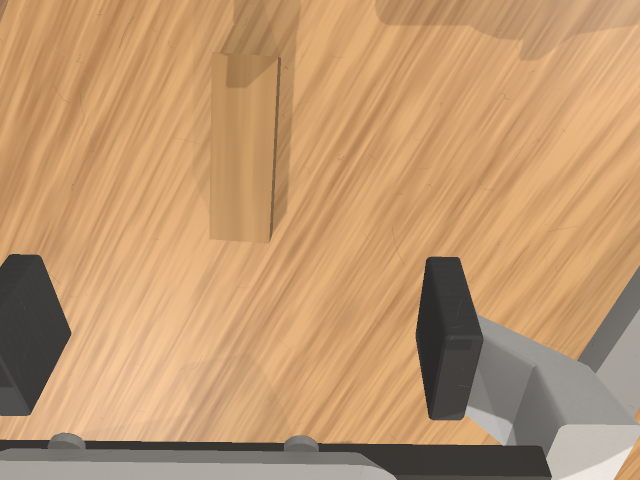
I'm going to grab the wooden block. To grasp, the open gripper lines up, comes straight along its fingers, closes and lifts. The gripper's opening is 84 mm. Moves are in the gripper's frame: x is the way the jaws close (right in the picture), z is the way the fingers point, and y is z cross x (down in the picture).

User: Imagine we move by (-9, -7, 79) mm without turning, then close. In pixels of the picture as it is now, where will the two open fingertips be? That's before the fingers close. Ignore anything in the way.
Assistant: (116, 121) and (363, 121)

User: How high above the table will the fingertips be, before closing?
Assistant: 19 mm

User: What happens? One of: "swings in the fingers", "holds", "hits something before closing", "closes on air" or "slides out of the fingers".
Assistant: closes on air
